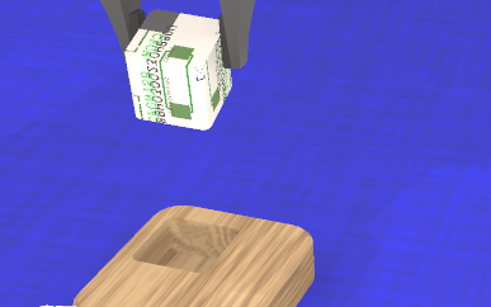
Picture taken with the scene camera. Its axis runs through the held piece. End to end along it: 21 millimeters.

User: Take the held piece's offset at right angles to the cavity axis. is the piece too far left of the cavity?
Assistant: no
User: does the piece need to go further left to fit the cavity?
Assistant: yes
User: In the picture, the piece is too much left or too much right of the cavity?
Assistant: Too much right
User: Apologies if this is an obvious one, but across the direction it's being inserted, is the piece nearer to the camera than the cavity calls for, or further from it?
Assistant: further
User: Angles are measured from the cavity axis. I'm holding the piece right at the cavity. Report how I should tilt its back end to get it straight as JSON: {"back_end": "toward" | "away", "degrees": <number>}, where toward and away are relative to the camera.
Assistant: {"back_end": "away", "degrees": 13}
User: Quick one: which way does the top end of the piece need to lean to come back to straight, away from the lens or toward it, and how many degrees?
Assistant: Away from the lens, 13°
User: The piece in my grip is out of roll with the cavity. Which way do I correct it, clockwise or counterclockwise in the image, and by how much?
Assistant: Clockwise, by 7°.
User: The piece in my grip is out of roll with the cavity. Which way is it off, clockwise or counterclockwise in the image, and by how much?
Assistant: Counterclockwise, by 7°.
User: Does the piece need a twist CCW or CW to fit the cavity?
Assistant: It needs a 7° twist CW.
